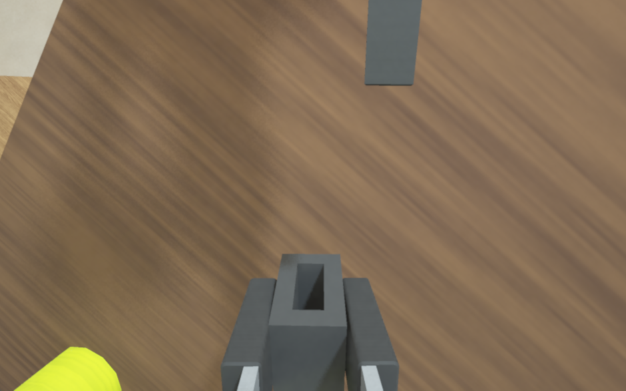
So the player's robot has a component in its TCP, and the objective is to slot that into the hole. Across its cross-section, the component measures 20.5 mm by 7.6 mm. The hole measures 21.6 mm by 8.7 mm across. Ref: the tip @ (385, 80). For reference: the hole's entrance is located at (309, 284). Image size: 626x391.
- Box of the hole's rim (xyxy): [292, 263, 324, 310]
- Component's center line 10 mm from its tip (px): (389, 20)
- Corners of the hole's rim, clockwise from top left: (297, 263), (323, 263), (324, 310), (292, 309)
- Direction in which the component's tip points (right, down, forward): [0.01, 0.92, 0.38]
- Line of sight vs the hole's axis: 52°
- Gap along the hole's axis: 60 mm

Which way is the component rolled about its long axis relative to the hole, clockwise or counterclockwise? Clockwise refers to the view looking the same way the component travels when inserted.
Clockwise

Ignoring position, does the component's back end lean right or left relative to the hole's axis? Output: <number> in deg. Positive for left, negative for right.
0

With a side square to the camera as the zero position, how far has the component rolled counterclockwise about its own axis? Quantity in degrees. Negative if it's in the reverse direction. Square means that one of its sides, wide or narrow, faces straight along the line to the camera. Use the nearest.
+3

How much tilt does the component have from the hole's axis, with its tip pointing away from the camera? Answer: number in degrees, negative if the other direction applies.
0

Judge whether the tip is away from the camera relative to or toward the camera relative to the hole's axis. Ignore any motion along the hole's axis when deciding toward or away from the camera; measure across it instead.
Toward

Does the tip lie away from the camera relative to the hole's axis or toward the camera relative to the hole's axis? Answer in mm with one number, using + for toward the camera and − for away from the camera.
+15

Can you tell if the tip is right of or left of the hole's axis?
Right

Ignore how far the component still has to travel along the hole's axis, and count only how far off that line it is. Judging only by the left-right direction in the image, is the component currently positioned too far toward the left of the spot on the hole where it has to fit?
No
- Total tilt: 0°
